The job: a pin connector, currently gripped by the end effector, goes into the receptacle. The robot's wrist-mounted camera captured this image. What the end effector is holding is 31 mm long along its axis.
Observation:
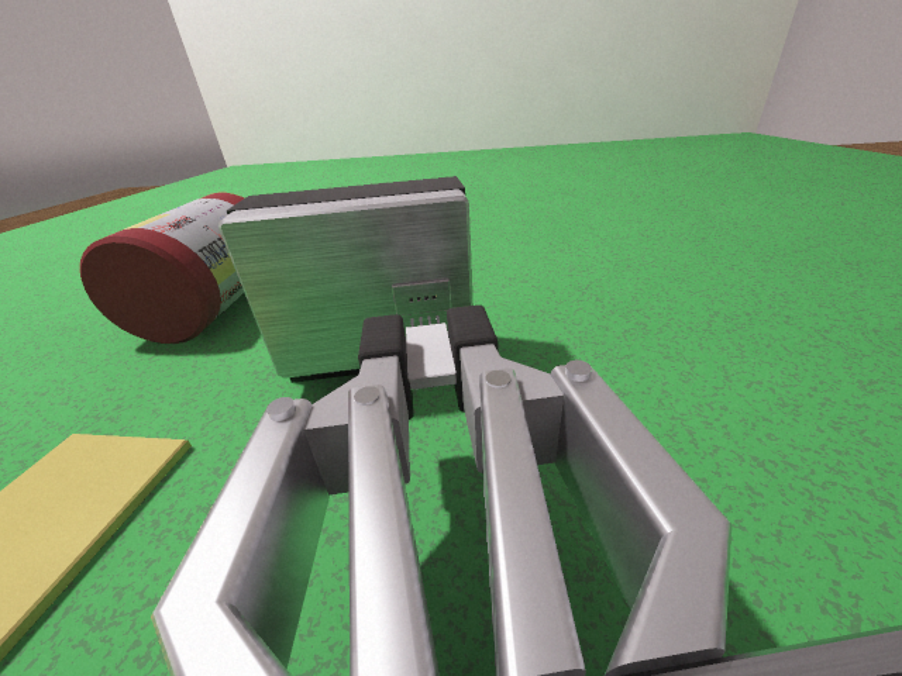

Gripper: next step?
It's lined up and straight, so slide it straight in.

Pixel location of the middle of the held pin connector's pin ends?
[424, 317]

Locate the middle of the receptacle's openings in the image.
[422, 298]

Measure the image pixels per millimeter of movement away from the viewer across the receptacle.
2.7

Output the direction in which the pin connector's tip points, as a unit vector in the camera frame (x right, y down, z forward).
[-0.12, -0.53, 0.84]

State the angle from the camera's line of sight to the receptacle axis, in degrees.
26 degrees

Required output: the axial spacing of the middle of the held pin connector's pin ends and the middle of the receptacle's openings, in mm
12.8 mm

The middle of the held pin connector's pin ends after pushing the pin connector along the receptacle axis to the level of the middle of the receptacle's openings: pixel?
[422, 298]

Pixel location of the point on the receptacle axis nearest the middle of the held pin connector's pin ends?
[424, 317]

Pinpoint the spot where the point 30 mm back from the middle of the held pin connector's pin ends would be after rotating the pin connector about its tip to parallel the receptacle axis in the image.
[432, 379]
